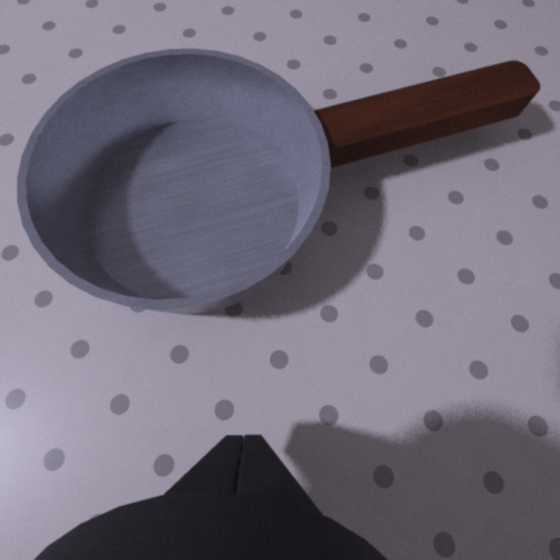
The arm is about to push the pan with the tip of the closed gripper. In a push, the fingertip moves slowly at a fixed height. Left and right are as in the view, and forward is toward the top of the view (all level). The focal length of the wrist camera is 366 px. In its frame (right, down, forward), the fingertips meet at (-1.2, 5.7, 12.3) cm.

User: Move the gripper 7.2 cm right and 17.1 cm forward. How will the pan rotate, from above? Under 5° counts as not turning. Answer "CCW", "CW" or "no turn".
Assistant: CCW

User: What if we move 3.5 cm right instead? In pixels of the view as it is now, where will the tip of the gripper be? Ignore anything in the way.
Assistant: (349, 449)

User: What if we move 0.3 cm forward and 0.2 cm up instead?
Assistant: (243, 438)

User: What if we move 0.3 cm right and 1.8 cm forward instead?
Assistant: (254, 392)

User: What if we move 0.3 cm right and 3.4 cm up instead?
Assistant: (245, 462)
